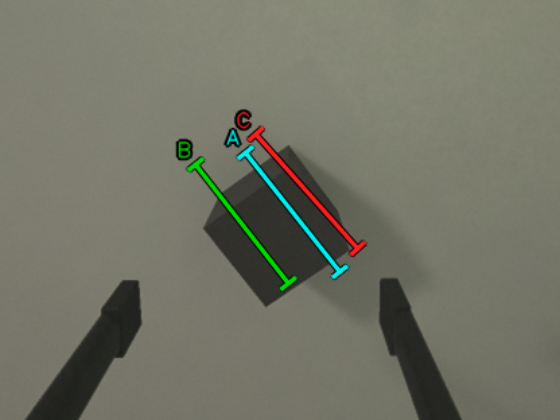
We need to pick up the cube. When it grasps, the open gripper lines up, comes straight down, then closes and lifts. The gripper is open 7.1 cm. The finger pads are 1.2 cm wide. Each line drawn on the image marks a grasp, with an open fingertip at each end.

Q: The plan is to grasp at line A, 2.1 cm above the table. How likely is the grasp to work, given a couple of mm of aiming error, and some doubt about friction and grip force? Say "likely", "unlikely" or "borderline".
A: likely
